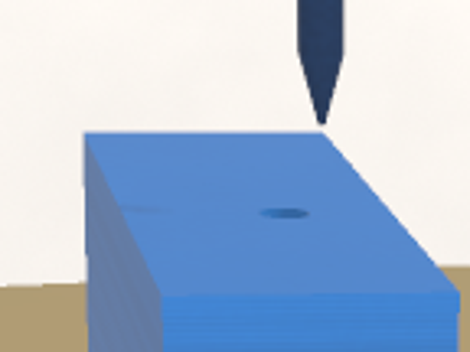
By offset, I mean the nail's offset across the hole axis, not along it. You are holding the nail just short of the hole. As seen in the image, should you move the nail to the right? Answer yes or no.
No
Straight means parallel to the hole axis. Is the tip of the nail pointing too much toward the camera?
Yes
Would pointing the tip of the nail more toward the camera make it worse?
Yes
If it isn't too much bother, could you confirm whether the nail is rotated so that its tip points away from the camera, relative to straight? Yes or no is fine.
No
